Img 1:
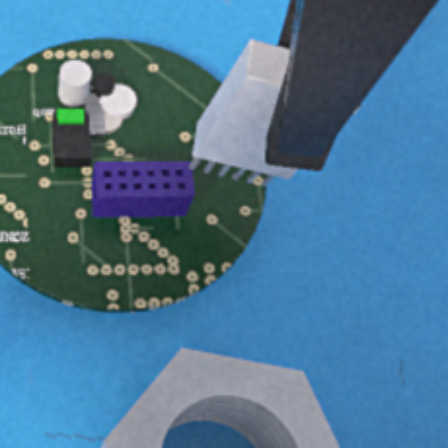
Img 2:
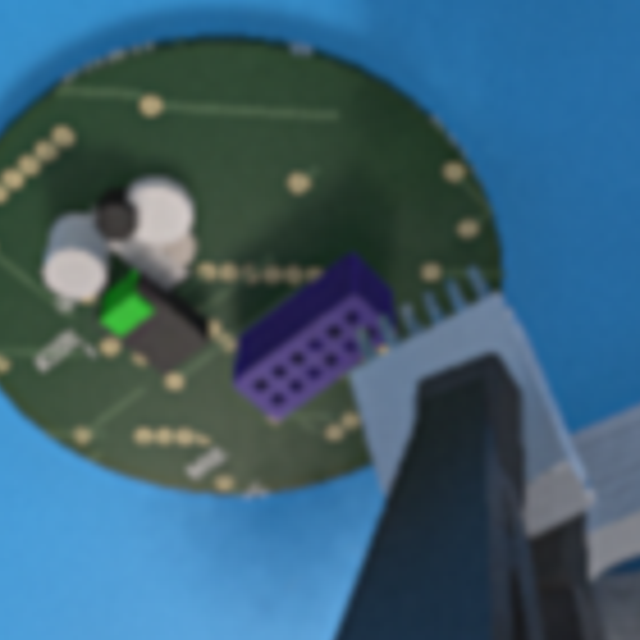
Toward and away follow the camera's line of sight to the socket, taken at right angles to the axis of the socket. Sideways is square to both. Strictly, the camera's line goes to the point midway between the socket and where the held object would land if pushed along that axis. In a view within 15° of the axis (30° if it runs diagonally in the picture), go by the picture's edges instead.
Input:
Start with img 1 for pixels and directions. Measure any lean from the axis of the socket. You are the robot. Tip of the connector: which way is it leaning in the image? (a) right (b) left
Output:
b
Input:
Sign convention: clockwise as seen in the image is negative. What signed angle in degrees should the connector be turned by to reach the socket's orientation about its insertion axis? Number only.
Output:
12.5
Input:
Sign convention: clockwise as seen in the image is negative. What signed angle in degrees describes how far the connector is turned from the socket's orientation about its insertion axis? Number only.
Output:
-12.5
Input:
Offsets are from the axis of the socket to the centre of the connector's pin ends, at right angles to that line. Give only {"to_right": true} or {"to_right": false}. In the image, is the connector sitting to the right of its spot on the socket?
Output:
{"to_right": true}
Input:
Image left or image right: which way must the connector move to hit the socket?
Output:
Image left
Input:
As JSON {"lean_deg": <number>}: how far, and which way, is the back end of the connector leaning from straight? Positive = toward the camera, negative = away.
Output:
{"lean_deg": 2.8}
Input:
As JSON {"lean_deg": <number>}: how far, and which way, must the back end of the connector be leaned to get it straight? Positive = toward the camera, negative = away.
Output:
{"lean_deg": -2.8}
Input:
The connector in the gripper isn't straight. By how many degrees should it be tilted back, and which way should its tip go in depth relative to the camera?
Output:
2.8°, tip toward the camera
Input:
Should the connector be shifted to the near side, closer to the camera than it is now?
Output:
Yes
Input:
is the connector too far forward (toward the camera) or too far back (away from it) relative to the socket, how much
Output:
too far back, 5.2 mm
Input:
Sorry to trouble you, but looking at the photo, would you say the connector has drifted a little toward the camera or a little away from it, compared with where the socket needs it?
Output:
away
